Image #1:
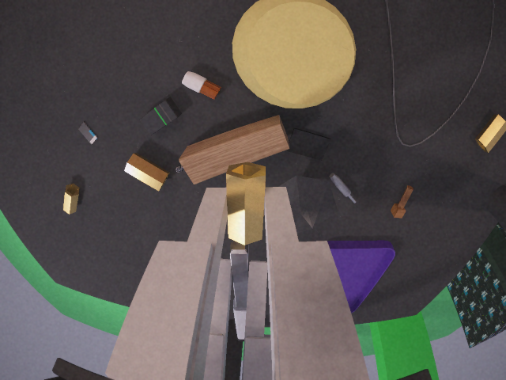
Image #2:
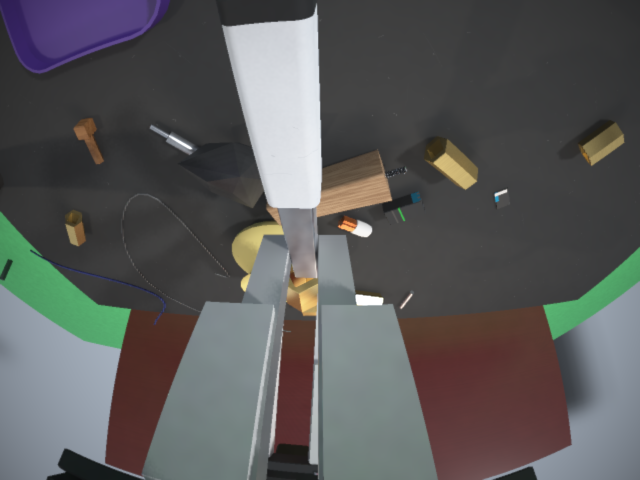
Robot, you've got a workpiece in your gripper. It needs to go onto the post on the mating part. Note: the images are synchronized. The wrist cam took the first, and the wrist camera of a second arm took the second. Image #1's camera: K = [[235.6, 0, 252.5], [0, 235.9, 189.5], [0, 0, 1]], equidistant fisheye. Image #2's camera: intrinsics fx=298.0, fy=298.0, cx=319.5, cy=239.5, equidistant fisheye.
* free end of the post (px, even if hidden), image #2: [307, 268]
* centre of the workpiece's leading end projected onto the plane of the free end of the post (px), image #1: [246, 244]
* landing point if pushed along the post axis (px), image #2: [298, 266]
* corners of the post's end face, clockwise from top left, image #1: [232, 240], [246, 240], [246, 250], [231, 250]
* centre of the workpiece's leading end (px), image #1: [245, 233]
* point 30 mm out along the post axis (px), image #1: [236, 210]
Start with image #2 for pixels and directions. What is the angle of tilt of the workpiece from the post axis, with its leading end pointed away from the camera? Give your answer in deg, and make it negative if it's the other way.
-1
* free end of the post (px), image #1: [239, 245]
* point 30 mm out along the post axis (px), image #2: [310, 286]
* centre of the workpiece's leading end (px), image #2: [300, 273]
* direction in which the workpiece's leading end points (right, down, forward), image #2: [0.02, -0.46, -0.89]
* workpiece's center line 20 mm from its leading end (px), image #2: [301, 284]
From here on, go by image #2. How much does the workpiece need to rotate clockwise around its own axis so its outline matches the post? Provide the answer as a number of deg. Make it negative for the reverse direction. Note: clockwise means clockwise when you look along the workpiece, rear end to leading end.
-32
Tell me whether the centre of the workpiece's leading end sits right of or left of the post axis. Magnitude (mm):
4.6 mm left
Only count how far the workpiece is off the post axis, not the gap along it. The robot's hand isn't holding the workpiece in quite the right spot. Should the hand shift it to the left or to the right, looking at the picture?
It should shift it to the right.
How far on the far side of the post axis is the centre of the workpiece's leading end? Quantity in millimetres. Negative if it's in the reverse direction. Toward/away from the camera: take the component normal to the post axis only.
2.2
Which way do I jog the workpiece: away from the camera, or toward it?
toward
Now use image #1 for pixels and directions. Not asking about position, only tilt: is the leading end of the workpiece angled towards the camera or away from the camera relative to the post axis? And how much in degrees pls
0°
